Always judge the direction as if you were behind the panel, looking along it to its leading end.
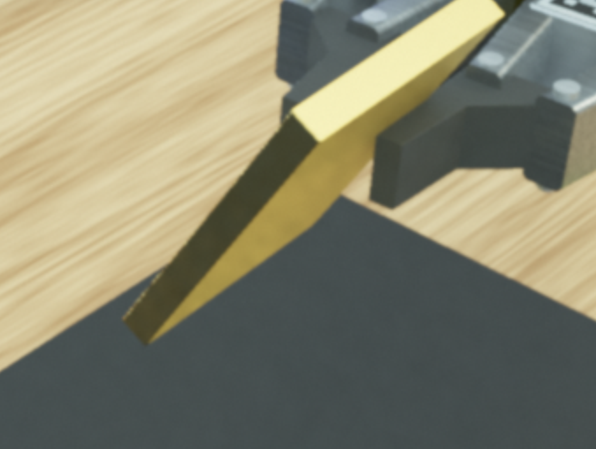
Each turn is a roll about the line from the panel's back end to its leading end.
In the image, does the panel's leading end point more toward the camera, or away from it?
Toward

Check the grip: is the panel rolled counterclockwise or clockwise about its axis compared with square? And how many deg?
Counterclockwise, 29°

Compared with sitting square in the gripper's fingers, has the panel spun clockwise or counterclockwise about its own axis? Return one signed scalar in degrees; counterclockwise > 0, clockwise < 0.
29
